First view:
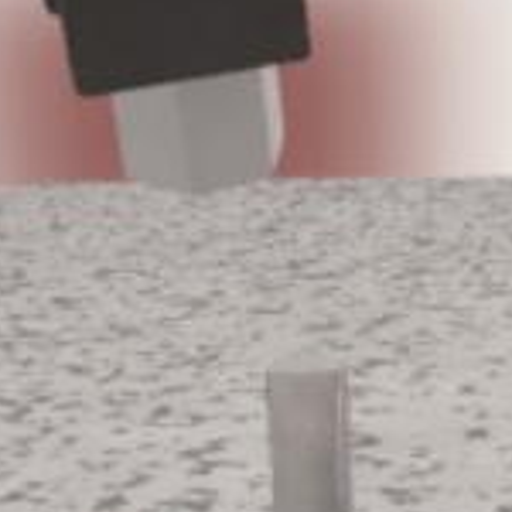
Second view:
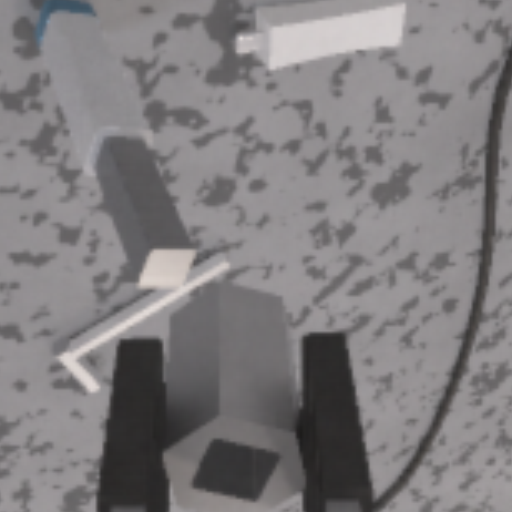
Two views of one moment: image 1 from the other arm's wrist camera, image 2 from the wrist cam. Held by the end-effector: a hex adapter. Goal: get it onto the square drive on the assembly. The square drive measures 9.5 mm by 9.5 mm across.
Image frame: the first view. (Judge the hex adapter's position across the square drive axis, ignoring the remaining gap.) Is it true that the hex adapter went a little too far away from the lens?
Yes
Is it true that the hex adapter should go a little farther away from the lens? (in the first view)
No
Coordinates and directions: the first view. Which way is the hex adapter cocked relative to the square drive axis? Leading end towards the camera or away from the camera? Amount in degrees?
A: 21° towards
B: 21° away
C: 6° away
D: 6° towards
B
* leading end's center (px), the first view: [206, 158]
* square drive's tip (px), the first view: [307, 363]
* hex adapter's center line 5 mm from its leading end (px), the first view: [200, 120]
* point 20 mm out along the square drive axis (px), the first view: [300, 203]
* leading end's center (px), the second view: [232, 329]
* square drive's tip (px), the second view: [166, 269]
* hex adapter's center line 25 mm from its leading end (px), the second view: [235, 462]
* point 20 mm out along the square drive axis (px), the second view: [201, 352]
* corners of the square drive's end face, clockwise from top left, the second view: [151, 249], [197, 249], [181, 287], [136, 288]
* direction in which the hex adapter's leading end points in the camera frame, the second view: [-0.02, -0.41, 0.91]
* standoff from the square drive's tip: 25.7 mm
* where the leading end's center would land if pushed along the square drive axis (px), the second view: [182, 222]
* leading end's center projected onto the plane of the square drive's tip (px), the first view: [218, 365]
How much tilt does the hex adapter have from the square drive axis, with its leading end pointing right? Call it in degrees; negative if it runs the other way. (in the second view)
17
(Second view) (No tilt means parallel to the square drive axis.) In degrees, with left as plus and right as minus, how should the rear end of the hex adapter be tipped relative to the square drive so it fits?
-17°
